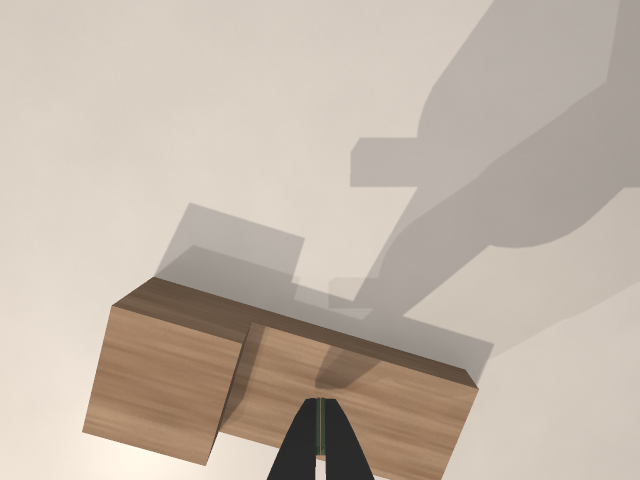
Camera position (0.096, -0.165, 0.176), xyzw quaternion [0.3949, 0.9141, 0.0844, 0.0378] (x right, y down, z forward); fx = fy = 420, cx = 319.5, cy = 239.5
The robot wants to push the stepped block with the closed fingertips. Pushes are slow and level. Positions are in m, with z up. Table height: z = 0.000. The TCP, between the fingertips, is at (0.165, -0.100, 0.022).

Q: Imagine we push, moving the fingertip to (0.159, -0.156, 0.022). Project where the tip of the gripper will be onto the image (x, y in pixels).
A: (225, 298)

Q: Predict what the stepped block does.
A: It slides, and turns counterclockwise by about 15° (seen from above).
